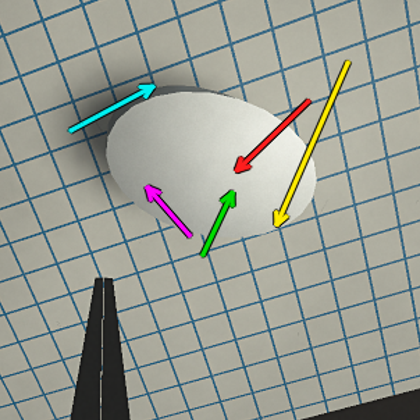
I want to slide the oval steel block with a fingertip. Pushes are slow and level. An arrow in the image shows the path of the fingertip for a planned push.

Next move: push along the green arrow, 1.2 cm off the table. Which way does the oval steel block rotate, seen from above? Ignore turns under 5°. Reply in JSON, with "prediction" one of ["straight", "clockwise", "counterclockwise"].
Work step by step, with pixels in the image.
The push goes from [202, 255] to [232, 193].
In the image, it goes mostly up.
The center of mass is at [202, 158]. Projected to the push's height, it's at [198, 153].
The push's line passes right of the center of mass.
Pushing up, right of the center of mass, turns it counterclockwise.
Answer: {"prediction": "counterclockwise"}
